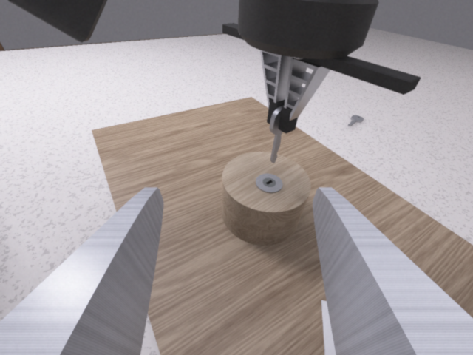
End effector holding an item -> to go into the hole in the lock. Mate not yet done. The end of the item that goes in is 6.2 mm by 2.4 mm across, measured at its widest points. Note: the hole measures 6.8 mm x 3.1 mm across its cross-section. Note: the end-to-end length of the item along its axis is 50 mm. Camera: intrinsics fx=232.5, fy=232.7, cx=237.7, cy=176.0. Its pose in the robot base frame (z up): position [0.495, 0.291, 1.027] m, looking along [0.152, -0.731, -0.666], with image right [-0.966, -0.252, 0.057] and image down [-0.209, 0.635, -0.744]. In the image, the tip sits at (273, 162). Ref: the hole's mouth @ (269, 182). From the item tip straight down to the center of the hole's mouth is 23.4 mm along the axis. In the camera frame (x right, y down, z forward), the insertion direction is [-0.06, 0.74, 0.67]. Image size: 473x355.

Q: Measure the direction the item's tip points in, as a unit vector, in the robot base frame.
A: [0.00, 0.00, -1.00]
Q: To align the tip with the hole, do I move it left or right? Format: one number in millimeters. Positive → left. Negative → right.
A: 0.0
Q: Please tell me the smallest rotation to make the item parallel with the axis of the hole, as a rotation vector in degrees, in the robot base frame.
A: [0, 0, 0]
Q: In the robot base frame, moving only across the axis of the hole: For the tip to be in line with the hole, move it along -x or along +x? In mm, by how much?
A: 0.0 mm
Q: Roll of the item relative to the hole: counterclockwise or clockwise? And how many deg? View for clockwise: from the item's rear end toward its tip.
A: Hard to tell from this view: somewhere between 13° clockwise and 38° counterclockwise. I'd look again from closer, or from another side.
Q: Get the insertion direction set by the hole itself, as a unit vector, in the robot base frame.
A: [0.00, 0.00, -1.00]
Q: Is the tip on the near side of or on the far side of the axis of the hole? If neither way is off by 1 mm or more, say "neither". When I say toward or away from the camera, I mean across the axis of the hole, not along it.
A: neither
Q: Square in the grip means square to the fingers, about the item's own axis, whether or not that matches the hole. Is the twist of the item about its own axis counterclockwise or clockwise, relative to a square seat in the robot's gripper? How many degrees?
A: Unclear from this view: probably between 43° clockwise and 8° counterclockwise. I'd look again from closer, or from another side.
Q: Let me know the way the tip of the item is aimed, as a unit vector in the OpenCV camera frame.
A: [-0.06, 0.74, 0.67]
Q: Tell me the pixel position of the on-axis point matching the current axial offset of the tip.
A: (273, 162)
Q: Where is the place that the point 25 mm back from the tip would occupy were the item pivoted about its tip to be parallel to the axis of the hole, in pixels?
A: (278, 136)
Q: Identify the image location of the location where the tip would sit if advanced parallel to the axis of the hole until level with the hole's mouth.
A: (269, 182)
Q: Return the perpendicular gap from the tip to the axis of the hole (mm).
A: 0.0 mm
